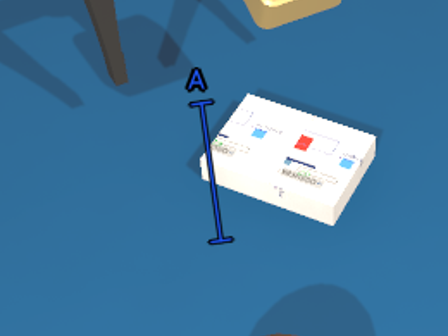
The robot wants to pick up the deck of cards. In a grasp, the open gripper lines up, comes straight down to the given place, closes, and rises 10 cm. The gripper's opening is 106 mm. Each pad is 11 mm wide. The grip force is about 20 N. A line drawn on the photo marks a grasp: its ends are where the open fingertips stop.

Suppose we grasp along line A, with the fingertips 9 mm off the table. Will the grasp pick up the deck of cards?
No
